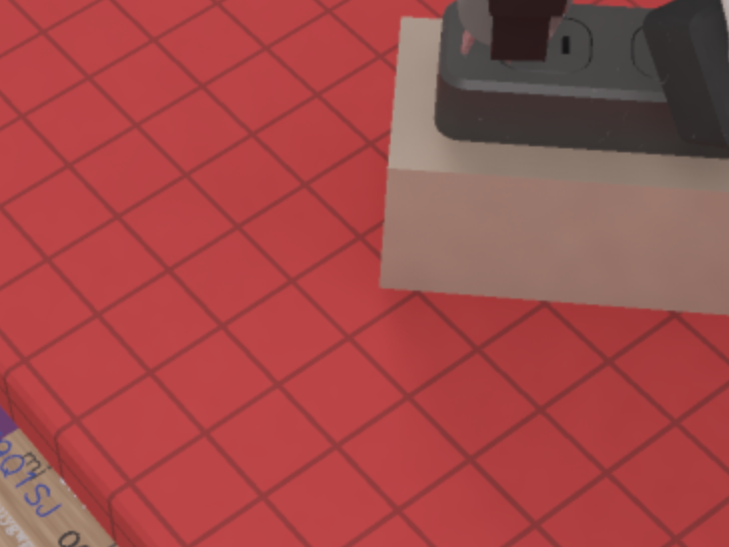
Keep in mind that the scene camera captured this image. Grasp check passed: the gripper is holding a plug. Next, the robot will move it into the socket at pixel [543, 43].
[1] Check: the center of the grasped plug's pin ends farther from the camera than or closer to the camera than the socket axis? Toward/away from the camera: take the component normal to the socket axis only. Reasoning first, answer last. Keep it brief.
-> Tip at x=486, y=49, socket at x=543, y=43
Gap along the axis ≈ 8.8 mm
Pushed straight in, it lands at x=483, y=71
Its miss has a component of 34.0 px closer to the camera
Scale that way ≈ 2.57 px/mm
Offset = 34.0 / 2.57 = 13.2 mm
So: Closer
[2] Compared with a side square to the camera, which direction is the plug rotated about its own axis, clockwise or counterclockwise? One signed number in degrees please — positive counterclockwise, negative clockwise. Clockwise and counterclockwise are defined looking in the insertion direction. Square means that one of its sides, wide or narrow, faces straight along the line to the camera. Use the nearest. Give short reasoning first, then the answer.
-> Across its tip, its midline runs from x=461, y=45 to x=510, y=54
Square to the camera, that would run from x=463, y=37 to x=508, y=61
So it's rolled about 20° counterclockwise
So: +20
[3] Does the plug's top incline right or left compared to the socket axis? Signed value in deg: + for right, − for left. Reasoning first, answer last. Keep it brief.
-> Tip at x=486, y=49
10 mm back along its center line: x=496, y=30
If it were straight, that would be at x=489, y=24
The difference has a component of 8.1 px right
At about 3.66 px/mm, that's 8.1 / 3.66 = 2.2 mm
Its top leans asin(2.2 / 10) = 13° that way, so its tip points left
So: +13
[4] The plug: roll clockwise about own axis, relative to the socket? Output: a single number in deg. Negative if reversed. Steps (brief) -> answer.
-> Across its tip, its midline runs from x=461, y=45 to x=510, y=54
Matched to the socket, that would run from x=461, y=44 to x=510, y=54
So it's rolled about 1° counterclockwise
So: -1
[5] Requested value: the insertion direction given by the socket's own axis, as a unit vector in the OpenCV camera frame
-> [0.06, 0.57, 0.82]
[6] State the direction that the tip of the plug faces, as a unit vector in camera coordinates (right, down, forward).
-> [-0.13, 0.40, 0.91]
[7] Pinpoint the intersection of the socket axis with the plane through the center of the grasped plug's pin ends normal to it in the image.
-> x=547, y=22
